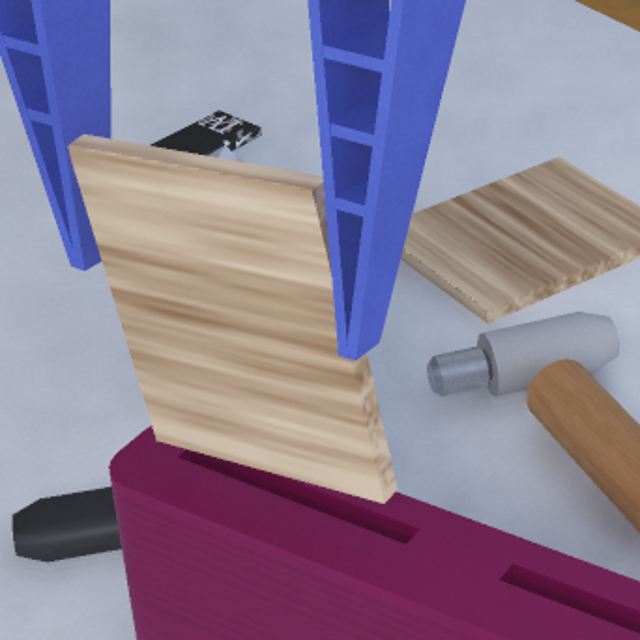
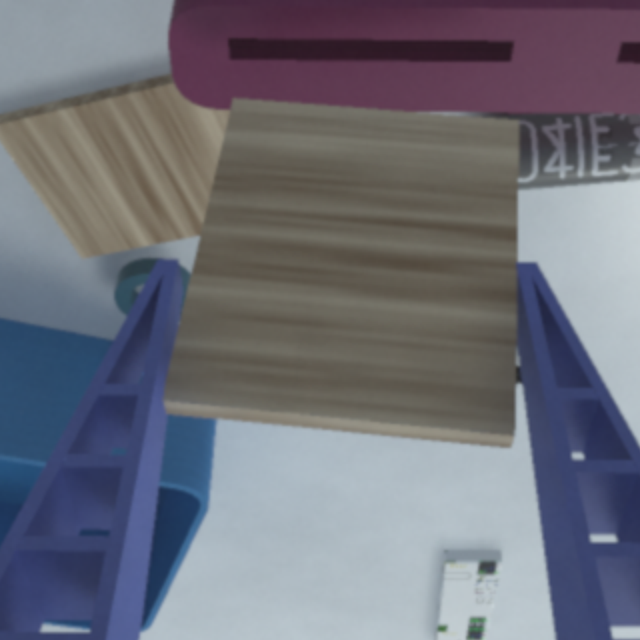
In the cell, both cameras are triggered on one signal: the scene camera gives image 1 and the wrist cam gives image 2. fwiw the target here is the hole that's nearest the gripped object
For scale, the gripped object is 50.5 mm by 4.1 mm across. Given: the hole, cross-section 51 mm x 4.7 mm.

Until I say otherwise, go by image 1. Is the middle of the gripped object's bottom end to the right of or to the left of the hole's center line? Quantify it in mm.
left, 3.4 mm
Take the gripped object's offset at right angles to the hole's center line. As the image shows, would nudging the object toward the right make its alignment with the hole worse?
No
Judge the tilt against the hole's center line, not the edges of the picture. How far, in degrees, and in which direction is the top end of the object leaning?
7° to the left
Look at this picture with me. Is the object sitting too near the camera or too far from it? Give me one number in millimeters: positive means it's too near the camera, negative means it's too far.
+5.2 mm
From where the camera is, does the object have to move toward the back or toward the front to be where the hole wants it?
back
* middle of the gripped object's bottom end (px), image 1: (273, 464)
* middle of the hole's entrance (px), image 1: (295, 492)
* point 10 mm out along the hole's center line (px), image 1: (291, 448)
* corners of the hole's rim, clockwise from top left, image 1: (177, 457), (193, 443), (420, 529), (406, 544)
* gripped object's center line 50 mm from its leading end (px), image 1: (209, 226)
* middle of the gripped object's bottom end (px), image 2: (374, 117)
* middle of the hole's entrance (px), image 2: (370, 50)
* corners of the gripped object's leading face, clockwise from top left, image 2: (233, 97), (519, 119), (515, 136), (235, 114)
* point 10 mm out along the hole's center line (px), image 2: (371, 85)
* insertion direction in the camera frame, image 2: [0.02, -0.77, 0.63]
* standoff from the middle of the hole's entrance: 10.8 mm
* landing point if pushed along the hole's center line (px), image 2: (373, 78)
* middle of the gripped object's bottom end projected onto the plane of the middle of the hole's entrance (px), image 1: (278, 512)
